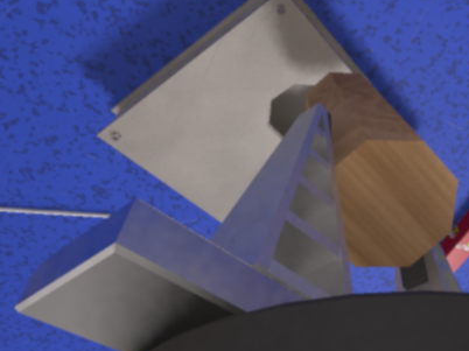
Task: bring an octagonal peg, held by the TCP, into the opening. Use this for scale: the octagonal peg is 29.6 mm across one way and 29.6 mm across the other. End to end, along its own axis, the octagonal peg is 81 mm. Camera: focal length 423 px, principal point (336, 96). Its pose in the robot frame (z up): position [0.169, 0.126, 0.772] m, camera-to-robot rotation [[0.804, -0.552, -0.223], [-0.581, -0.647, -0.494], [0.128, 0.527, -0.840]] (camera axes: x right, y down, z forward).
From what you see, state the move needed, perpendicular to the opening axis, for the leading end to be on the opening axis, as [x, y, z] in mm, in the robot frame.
[-19.7, -2.4, 0.0]

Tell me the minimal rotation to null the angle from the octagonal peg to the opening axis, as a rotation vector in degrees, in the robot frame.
[16, -10, 0]

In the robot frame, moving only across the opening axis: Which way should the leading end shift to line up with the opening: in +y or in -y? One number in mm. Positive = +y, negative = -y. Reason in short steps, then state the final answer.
Move right ≈ -16.3 mm, along [0.88, -0.47, 0.00]
Move away from the camera ≈ 11.4 mm, along [-0.47, -0.88, 0.00]
y: -16.3 × -0.47 + 11.4 × -0.88 = -2.4 mm
Final answer: -2.4

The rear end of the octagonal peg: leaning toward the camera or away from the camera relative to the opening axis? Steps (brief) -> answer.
If it were straight, the octagonal peg would be seen about 35° from end-on
It's seen about 16° from end-on
Its rear end leans 35 - 16 = 19° toward the camera, so its leading end points away from the camera
Final answer: Toward

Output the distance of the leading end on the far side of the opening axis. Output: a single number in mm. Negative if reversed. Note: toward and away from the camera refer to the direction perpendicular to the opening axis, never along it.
-11.4

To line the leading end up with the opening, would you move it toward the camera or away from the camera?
Away

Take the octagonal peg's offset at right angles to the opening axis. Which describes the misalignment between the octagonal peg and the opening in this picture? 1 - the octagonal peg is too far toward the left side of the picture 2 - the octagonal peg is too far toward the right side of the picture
2

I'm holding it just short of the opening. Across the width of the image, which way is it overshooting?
To the right.
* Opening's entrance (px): (304, 115)
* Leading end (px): (342, 109)
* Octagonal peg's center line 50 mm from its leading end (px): (363, 153)
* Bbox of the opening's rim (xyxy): [269, 85, 339, 143]
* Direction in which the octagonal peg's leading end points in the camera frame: [-0.11, -0.23, 0.97]
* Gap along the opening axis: 16.8 mm
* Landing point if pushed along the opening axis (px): (337, 87)
